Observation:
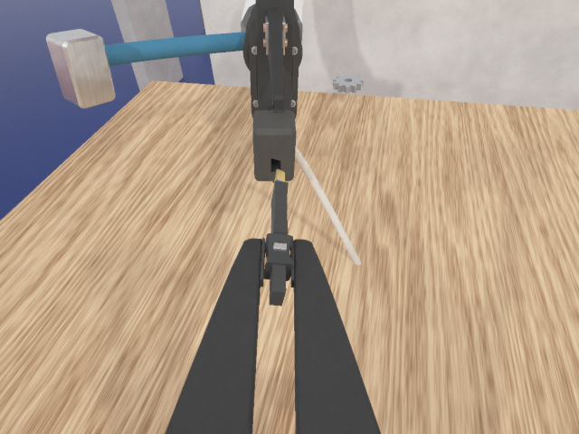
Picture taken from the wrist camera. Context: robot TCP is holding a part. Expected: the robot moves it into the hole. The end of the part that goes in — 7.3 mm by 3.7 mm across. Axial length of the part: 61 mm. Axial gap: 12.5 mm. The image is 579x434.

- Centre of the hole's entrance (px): [275, 165]
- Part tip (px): [279, 173]
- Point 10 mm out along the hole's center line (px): [276, 180]
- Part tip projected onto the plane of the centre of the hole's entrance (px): [278, 155]

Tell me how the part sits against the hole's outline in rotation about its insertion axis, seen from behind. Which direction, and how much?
Clockwise, 7.2 degrees

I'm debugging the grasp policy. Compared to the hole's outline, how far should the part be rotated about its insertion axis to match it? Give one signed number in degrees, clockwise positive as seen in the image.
-7.2°

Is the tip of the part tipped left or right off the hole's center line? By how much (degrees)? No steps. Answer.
2.4 deg right

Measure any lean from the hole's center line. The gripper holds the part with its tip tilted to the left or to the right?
The tip is tilted to the right.

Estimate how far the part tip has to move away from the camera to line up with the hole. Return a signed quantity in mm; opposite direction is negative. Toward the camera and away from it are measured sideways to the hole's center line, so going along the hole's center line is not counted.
5.9

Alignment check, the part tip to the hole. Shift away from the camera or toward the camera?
Away
